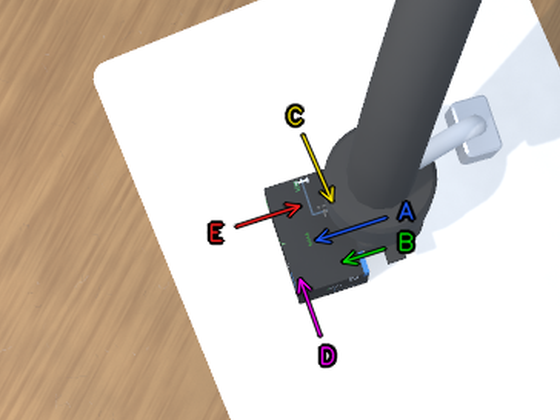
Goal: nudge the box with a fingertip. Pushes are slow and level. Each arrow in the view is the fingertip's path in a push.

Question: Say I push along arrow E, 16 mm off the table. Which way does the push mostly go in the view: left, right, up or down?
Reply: right

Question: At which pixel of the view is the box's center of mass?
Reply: (316, 236)

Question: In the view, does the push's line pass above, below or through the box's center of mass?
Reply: Above it

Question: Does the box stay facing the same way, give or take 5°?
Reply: No
